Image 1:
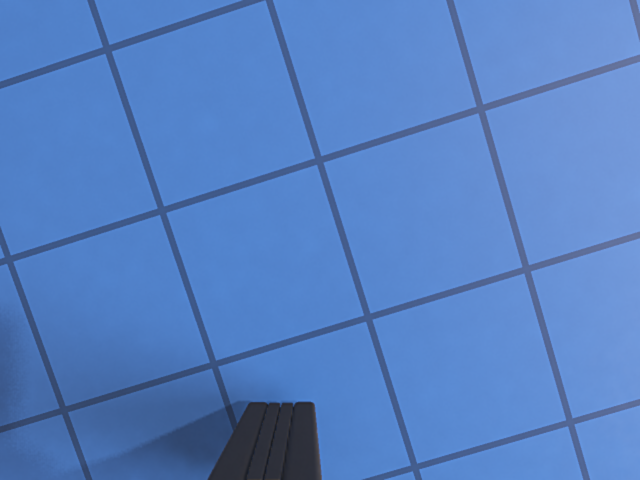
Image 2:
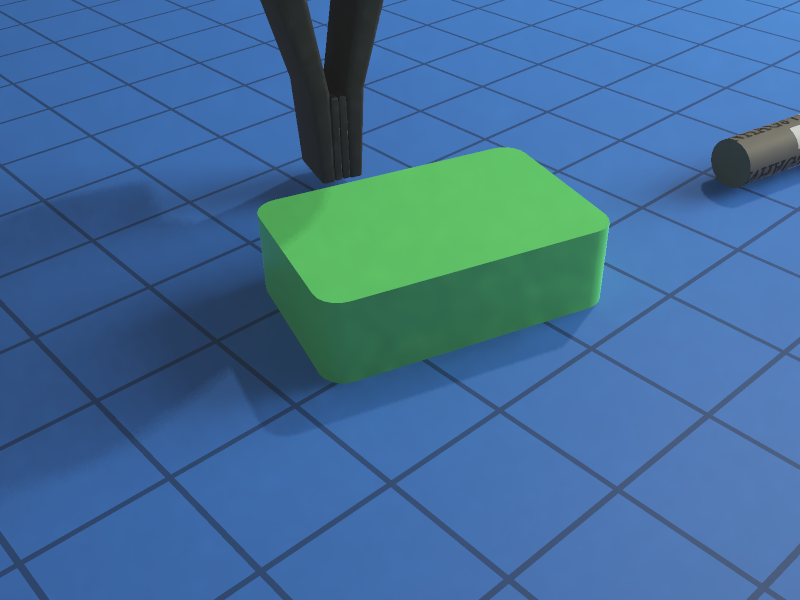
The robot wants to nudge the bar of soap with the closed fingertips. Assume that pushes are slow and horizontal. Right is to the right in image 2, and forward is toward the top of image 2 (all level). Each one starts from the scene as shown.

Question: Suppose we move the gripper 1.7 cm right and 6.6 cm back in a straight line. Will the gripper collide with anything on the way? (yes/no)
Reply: yes

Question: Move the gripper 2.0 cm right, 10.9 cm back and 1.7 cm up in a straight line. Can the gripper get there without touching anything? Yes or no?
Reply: No

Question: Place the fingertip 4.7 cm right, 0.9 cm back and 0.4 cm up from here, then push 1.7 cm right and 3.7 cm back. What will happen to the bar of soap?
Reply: It slides, and turns clockwise by about 30° (seen from above).

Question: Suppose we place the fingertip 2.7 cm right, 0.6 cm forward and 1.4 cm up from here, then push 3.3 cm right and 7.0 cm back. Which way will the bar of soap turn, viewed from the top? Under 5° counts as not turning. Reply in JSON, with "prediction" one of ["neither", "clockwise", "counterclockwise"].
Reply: {"prediction": "clockwise"}

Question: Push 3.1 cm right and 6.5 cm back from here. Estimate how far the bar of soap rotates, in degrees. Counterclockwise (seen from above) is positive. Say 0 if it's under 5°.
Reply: 0

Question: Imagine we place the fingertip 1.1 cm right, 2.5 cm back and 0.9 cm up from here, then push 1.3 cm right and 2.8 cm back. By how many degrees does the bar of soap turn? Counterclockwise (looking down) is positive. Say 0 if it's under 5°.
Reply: 0

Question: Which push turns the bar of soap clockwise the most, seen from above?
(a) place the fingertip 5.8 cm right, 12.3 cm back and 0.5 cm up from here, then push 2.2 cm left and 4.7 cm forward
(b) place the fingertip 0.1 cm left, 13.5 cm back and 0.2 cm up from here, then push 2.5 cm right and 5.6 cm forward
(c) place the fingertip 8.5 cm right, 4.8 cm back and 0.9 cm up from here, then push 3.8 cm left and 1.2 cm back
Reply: (b)

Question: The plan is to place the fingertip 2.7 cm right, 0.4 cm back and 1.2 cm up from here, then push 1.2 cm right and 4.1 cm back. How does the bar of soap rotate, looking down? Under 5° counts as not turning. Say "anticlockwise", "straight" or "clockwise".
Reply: clockwise

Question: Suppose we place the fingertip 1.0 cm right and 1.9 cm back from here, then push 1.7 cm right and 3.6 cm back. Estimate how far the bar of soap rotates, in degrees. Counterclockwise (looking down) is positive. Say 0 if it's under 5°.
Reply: 0

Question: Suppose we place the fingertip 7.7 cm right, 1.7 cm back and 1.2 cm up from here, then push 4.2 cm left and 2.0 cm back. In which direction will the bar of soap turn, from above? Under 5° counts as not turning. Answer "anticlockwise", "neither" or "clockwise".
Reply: anticlockwise
